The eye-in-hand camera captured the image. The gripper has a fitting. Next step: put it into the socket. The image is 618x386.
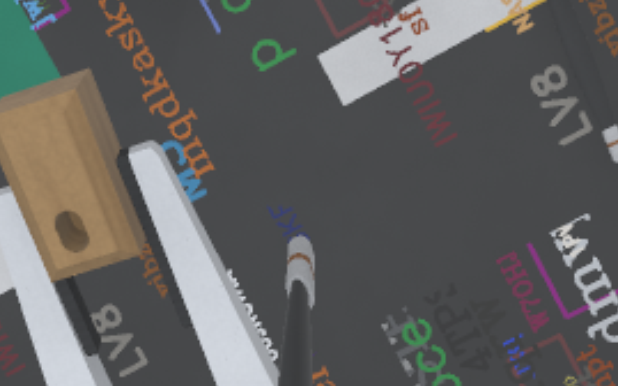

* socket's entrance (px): [71, 232]
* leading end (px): [302, 249]
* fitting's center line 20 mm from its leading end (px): [298, 324]
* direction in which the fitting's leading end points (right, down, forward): [0.04, -0.52, 0.86]
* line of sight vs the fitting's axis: 29 deg
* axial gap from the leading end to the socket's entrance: 0.0012 m
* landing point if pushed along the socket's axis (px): [302, 246]
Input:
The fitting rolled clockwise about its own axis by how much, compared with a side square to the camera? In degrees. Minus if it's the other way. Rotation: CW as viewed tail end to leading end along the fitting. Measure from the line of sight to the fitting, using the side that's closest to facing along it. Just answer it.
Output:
-16
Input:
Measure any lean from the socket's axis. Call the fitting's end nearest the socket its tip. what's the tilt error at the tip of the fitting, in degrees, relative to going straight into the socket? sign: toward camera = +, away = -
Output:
+9°
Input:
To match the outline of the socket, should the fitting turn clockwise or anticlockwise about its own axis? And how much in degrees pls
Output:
anticlockwise, 4 deg
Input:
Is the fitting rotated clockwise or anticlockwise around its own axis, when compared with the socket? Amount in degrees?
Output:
clockwise, 4 deg
